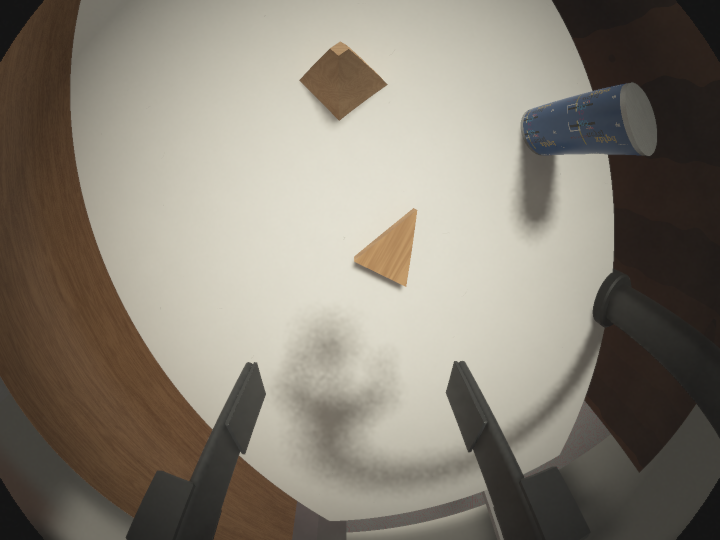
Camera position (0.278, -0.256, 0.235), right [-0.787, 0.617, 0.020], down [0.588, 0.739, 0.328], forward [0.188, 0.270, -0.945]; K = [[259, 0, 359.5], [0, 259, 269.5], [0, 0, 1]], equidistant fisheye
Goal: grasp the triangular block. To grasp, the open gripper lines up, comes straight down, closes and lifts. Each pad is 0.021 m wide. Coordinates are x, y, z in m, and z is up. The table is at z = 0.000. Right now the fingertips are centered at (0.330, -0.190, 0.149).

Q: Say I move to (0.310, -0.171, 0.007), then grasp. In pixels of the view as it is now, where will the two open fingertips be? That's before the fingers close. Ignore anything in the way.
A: (337, 277) and (428, 276)

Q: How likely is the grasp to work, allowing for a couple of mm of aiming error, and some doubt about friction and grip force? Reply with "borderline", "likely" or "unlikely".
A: borderline

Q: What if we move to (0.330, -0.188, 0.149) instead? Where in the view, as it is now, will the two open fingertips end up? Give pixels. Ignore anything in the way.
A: (266, 381) and (452, 379)

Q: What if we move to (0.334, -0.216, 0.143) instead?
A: (222, 338) and (411, 342)
